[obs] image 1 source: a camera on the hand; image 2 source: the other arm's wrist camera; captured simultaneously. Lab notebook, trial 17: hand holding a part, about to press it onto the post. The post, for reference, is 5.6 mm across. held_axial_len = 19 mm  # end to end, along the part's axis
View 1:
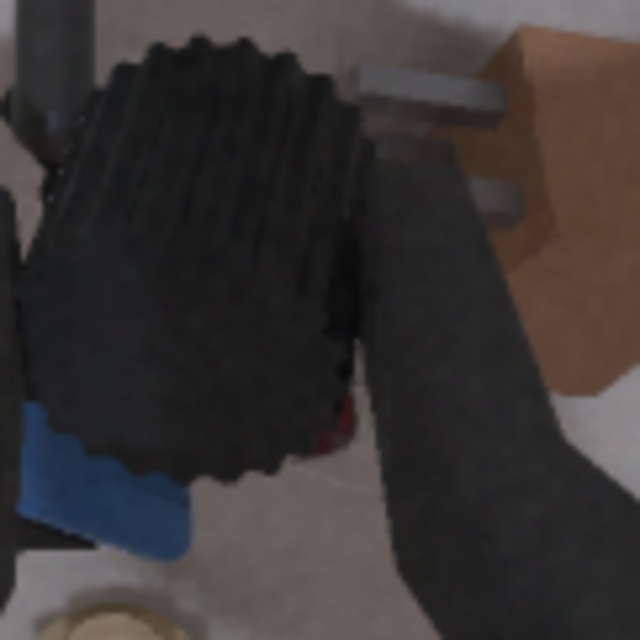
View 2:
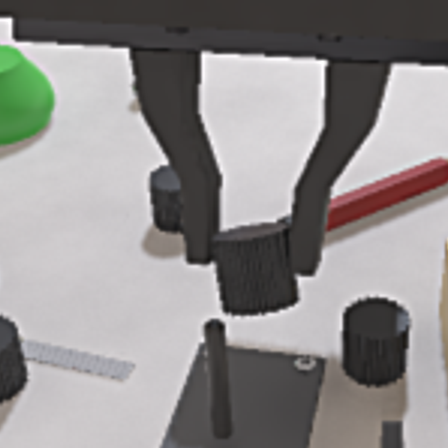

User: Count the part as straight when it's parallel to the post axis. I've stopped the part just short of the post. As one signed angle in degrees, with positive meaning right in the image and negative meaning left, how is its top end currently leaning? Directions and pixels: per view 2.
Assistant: -6°

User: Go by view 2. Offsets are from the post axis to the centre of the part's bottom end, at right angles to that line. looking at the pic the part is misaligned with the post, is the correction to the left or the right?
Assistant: to the left

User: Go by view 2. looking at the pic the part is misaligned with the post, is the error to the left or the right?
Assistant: to the right

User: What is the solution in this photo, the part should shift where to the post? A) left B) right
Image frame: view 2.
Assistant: A

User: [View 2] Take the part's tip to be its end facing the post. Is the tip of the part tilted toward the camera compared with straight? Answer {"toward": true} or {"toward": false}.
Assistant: {"toward": true}

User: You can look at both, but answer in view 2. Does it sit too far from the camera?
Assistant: Yes.
